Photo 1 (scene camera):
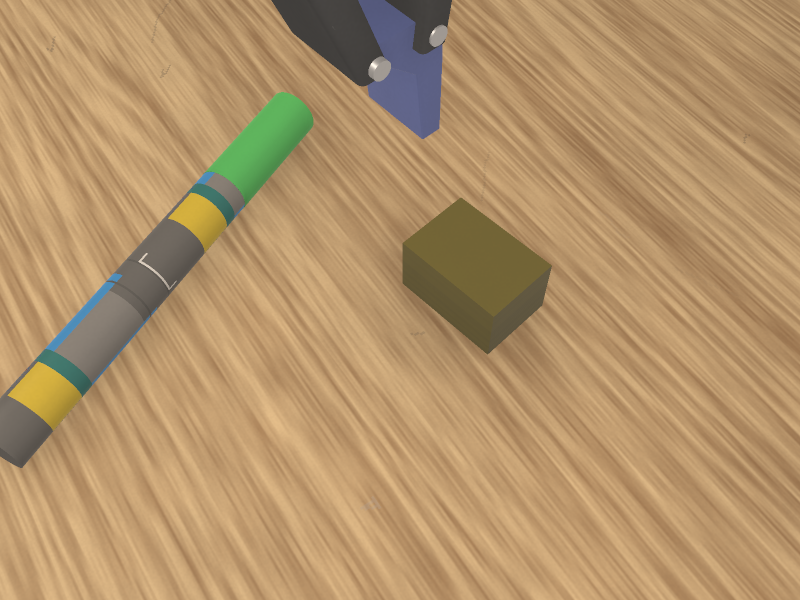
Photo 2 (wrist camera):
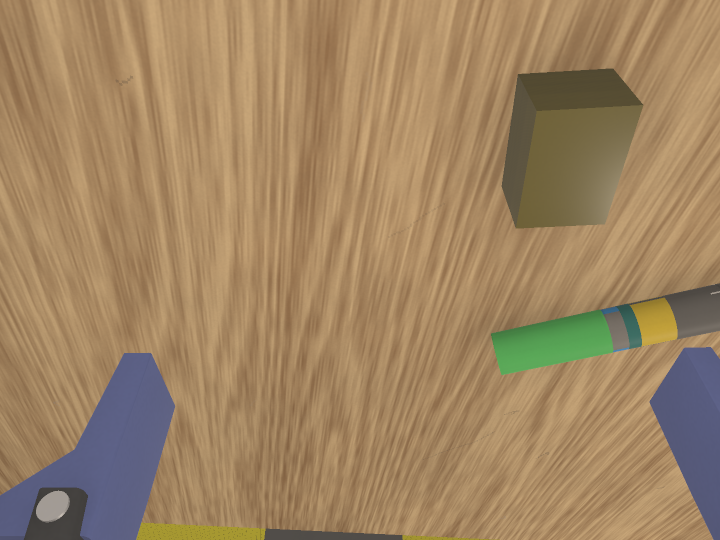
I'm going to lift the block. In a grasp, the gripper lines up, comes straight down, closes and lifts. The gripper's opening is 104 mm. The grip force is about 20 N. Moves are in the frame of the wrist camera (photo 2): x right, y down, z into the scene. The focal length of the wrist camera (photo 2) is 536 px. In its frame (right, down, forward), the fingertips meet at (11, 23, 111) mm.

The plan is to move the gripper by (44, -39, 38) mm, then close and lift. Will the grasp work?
Yes.

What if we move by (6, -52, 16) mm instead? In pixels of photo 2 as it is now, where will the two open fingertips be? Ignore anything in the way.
(212, 150) and (652, 144)
